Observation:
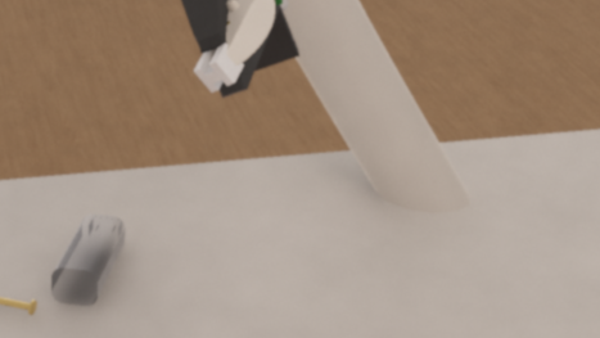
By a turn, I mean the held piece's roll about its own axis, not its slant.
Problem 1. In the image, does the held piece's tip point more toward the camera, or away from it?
Toward
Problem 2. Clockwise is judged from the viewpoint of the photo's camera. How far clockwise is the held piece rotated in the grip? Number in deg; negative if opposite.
-17
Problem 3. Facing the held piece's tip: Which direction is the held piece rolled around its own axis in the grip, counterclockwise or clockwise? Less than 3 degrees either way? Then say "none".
Counterclockwise
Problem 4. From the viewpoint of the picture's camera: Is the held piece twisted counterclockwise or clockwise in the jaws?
Counterclockwise
